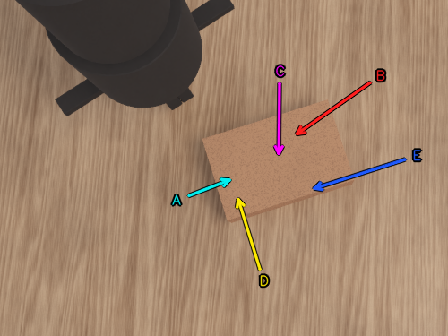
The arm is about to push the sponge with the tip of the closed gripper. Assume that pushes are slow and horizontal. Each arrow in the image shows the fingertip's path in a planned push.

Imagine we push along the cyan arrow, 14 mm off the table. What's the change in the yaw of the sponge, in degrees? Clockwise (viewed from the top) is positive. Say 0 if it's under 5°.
0
